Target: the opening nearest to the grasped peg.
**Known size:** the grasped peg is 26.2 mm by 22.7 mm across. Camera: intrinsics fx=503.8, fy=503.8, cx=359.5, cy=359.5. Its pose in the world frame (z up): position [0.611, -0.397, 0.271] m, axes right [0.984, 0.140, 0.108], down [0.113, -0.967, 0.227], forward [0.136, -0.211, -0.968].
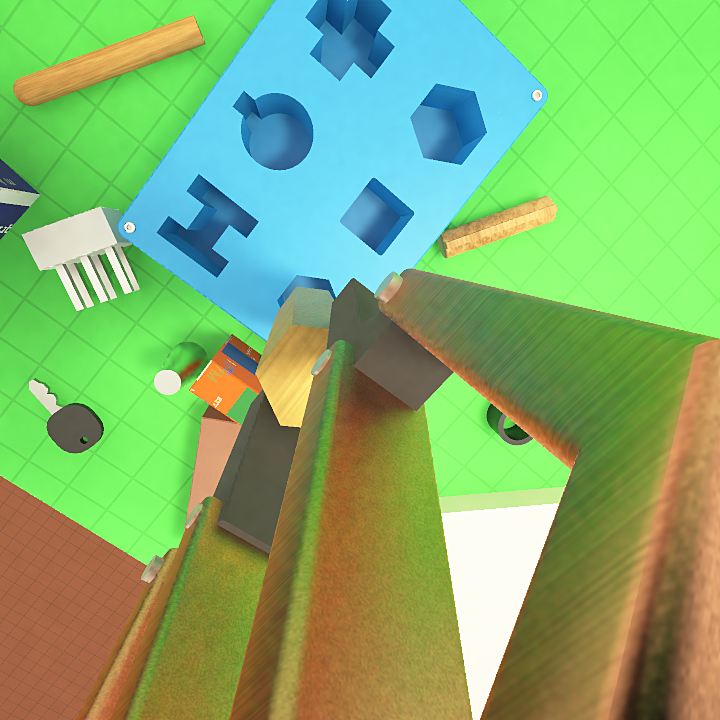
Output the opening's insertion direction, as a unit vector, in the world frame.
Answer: [0.00, 0.00, -1.00]
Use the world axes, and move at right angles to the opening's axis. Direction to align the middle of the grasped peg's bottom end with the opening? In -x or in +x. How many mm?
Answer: +x, 0.1 mm
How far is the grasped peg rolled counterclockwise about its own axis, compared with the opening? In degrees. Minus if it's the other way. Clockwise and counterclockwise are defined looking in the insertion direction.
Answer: +1
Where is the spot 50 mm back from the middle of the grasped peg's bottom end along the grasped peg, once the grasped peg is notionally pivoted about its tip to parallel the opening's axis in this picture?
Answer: (311, 338)
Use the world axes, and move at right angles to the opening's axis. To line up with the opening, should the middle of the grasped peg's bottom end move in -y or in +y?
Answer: +y
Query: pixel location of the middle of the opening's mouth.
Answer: (309, 305)
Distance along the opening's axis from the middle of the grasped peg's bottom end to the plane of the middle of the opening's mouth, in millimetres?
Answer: Unclear from nearly end-on: roughly 6 to 31 mm. A side view would settle it.
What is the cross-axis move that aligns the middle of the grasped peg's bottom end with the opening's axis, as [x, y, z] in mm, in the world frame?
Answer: [0.1, 1.3, 0.0]
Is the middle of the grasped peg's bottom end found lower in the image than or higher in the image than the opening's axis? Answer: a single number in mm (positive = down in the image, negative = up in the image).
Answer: +1.3
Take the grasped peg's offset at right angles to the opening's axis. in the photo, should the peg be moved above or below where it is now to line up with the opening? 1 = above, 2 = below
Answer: 1
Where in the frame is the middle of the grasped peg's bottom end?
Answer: (309, 315)
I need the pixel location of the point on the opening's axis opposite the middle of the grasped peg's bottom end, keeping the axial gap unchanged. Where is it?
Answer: (309, 312)
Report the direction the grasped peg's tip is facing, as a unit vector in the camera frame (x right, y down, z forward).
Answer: [-0.11, -0.22, 0.97]
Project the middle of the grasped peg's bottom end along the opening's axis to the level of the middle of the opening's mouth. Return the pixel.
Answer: (308, 307)
